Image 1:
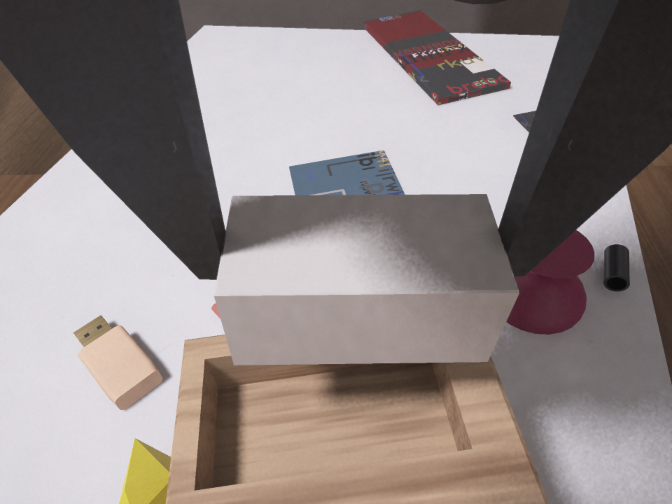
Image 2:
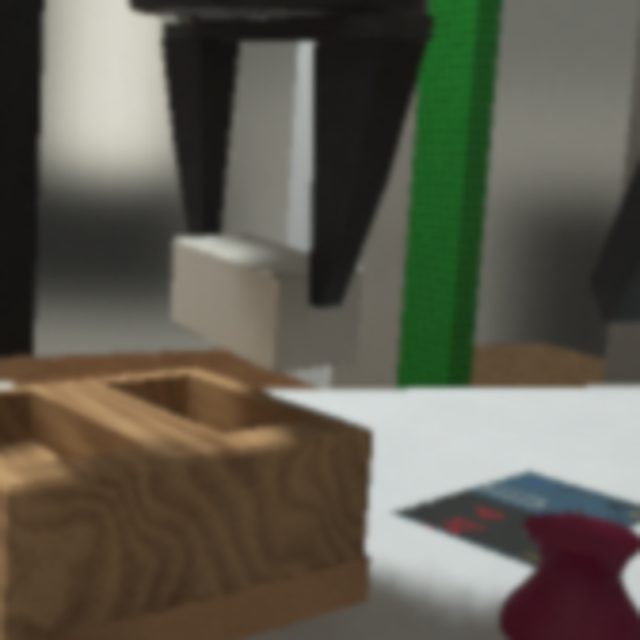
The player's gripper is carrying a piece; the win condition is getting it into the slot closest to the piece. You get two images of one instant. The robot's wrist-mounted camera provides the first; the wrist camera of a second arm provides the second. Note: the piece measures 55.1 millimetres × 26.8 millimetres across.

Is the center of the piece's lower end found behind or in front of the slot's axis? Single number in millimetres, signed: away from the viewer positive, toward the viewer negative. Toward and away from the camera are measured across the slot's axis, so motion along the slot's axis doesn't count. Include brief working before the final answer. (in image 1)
Image 1: bottom at [358, 313], slot at [326, 400]
Image 2: bottom at [257, 341], slot at [202, 400]
Let g be the gap along the axis, d the offset away from image 1's camera, and s the offset to the right in image 1
s ≈ 9.9 mm
In image 1 it looks 17.9 mm out along the axis: 0.48 g + 0.87 d - 0.07 s = 17.9
In image 2 it looks 17.5 mm out along the axis: 0.97 g + 0.14 d - 0.2 s = 17.5
Solving: g = 18.5 mm, d = 11.2 mm
So: 11.2
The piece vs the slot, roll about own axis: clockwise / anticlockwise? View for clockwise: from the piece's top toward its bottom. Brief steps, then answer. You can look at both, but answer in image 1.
Across its bottom, its midline runs from [240, 314] to [474, 312]
Matched to the slot, that would run from [240, 324] to [471, 302]
So it's rolled about 6° clockwise
So: Clockwise
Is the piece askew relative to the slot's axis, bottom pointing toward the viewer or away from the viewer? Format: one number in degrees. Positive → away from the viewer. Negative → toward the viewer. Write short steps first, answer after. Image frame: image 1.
Bottom at [358, 313]
20 mm back along its center line: [362, 257]
If it were straight, that would be at [354, 254]
The difference has a component of 3.9 px toward the viewer
At about 3.48 px/mm, that's 3.9 / 3.48 = 1.1 mm
Its top leans asin(1.1 / 20) = 3° that way, so its bottom points away from the viewer
So: 3
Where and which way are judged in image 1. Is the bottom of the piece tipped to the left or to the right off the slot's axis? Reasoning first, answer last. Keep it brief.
Bottom at [358, 313]
20 mm back along its center line: [362, 257]
If it were straight, that would be at [354, 254]
The difference has a component of 7.1 px to the right
At about 4.84 px/mm, that's 7.1 / 4.84 = 1.5 mm
Its top leans asin(1.5 / 20) = 4° that way, so its bottom points to the left
So: Left
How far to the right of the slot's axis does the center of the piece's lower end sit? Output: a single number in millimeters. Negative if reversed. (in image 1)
9.9
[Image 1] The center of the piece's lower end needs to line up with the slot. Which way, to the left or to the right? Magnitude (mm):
9.9 mm left
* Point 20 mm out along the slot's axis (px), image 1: [318, 354]
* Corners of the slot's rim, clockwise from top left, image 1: [204, 359], [433, 326], [472, 449], [194, 490]
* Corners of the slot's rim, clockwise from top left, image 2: [97, 382], [188, 373], [319, 419], [220, 434]
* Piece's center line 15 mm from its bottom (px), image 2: [260, 289]
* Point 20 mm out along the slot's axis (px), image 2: [206, 332]
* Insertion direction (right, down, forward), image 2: [-0.05, 0.99, 0.12]
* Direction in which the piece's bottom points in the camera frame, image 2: [-0.04, 0.98, 0.21]
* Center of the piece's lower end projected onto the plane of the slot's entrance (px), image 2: [254, 404]
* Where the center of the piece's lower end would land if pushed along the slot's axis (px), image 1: [361, 357]
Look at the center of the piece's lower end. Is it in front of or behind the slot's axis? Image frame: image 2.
In front
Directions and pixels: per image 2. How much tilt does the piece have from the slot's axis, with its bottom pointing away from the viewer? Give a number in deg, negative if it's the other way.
5
